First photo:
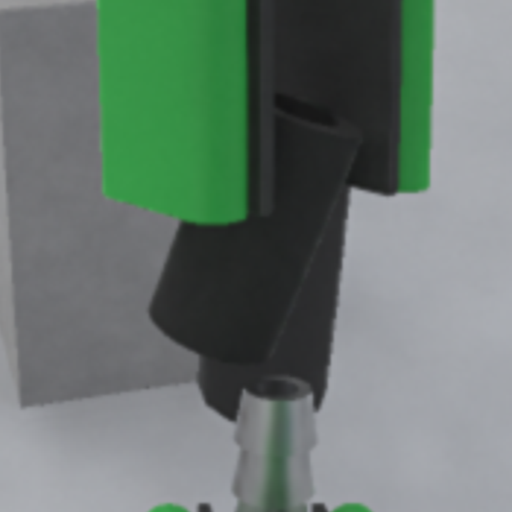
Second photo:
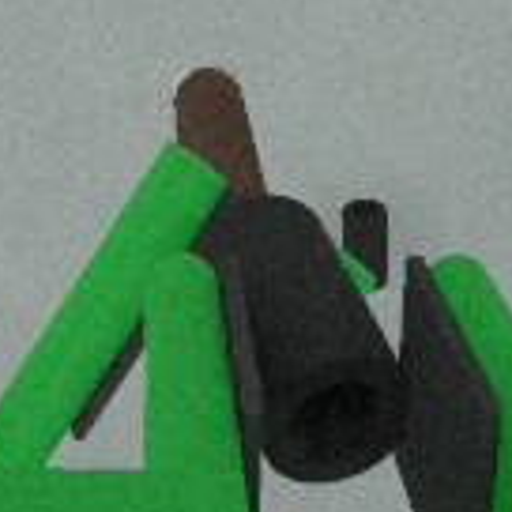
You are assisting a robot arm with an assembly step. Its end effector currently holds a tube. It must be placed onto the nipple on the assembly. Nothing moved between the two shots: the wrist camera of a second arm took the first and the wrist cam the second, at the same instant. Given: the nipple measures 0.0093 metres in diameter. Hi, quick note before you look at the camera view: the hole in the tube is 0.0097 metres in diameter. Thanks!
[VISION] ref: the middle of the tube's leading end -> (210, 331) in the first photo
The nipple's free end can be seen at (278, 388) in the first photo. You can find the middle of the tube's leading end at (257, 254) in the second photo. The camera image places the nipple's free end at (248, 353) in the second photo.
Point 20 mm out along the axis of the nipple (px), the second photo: (261, 436)
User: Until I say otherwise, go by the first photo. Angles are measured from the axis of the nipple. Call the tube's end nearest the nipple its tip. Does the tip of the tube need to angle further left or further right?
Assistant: Further right
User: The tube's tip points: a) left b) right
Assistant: a
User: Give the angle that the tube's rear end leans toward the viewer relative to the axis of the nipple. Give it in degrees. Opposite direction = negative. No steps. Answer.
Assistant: 3.2
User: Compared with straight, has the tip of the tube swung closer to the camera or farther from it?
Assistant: farther
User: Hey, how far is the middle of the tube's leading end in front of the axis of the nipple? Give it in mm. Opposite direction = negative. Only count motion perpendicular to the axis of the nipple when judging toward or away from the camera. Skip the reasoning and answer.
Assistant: -10.0
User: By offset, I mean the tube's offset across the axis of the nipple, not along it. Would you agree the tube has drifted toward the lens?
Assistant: No
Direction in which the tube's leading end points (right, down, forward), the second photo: [-0.20, -0.51, 0.84]
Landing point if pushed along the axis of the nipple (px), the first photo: (209, 352)
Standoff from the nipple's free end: 2.5 mm
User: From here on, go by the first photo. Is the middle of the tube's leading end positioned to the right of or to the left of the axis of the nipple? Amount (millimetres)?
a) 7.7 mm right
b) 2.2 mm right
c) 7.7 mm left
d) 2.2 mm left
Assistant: c
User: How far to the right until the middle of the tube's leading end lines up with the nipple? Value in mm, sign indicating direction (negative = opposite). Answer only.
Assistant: 7.7
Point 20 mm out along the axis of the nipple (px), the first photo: (285, 206)
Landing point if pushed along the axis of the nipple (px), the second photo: (255, 245)
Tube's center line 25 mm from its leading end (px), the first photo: (288, 131)
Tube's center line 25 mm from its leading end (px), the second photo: (329, 403)
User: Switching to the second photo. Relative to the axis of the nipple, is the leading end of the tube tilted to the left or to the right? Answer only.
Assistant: Left
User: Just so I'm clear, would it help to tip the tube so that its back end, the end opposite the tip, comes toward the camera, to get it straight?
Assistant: Yes
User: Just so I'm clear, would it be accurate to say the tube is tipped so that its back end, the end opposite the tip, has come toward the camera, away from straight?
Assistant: No
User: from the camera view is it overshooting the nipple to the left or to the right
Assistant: to the right
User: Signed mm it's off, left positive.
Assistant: -2.7 mm
